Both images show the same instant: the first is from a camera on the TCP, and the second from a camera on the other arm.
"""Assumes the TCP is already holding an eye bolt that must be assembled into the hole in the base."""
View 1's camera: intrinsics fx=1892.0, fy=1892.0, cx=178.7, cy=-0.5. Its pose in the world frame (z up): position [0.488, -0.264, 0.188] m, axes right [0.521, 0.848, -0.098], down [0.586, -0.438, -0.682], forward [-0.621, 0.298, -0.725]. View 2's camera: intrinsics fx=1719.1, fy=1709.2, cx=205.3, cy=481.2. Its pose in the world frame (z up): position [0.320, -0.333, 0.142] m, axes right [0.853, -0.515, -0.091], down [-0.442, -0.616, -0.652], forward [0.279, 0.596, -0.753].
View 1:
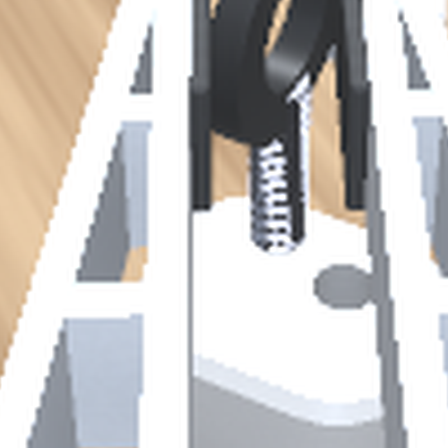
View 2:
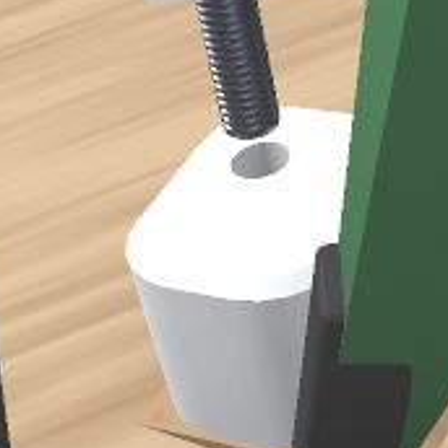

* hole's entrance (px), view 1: (344, 287)
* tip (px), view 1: (277, 233)
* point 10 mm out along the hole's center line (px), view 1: (347, 219)
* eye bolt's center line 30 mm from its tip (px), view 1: (280, 6)
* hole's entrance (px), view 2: (260, 160)
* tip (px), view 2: (252, 124)
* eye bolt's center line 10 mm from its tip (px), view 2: (234, 38)
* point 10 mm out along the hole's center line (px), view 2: (241, 81)
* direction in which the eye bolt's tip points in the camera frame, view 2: [0.20, 0.70, 0.69]
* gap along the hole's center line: 9.2 mm
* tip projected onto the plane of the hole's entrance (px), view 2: (269, 196)
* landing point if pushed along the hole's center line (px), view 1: (277, 295)
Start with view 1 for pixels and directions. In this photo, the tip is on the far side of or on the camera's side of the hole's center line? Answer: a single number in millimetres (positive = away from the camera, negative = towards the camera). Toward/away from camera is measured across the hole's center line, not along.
-1.4
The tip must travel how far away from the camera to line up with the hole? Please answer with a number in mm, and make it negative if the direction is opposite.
+1.4
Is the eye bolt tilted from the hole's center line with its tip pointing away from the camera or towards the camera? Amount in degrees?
away, 1°
